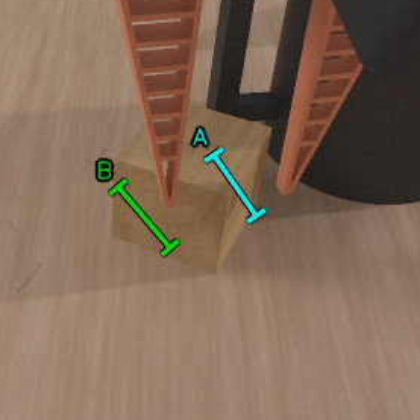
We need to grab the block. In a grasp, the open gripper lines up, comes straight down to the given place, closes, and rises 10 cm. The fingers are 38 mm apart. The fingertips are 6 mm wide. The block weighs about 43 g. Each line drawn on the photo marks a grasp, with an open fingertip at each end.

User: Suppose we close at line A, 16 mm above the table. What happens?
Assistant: A finger hits the block on the way in.
